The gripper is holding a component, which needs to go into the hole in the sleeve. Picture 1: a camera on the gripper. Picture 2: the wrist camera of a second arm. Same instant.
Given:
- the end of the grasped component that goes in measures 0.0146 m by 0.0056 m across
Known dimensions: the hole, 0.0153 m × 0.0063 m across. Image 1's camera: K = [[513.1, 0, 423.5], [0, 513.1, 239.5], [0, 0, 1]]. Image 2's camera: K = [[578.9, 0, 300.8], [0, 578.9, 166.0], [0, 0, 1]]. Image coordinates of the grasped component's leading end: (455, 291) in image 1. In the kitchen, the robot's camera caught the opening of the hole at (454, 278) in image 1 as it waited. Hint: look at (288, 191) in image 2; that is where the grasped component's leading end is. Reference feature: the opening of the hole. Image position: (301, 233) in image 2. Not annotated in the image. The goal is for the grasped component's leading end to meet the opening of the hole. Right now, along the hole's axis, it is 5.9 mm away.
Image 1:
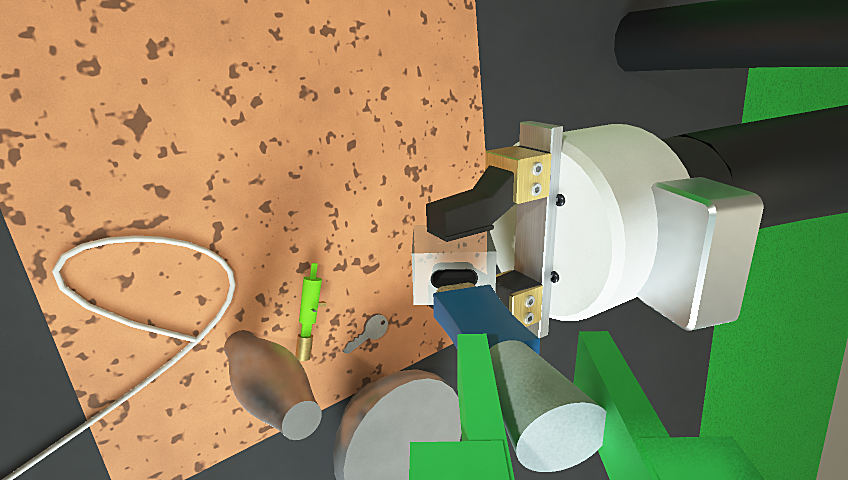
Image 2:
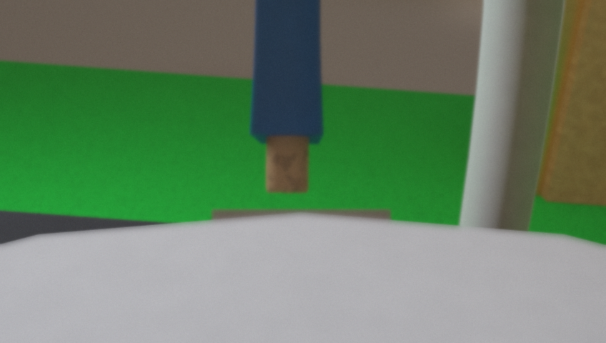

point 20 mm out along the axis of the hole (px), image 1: (457, 306)
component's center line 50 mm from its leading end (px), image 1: (518, 376)
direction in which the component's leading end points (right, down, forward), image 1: [-0.27, -0.34, 0.90]
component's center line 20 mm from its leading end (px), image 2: (289, 49)
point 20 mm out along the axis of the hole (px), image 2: (301, 98)
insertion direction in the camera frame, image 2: [0.00, 0.96, -0.29]
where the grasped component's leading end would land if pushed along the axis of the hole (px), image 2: (287, 233)
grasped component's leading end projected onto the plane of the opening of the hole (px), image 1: (454, 283)
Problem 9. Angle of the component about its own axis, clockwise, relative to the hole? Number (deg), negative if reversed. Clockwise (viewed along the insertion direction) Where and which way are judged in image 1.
0
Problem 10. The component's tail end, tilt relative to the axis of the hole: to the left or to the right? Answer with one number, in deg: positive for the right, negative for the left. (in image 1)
16
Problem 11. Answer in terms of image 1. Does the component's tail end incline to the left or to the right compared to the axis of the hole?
right
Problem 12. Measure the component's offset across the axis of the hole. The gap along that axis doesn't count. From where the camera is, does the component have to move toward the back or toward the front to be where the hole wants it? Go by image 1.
front
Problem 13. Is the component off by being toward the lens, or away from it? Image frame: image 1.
Away from the lens, 2 mm.
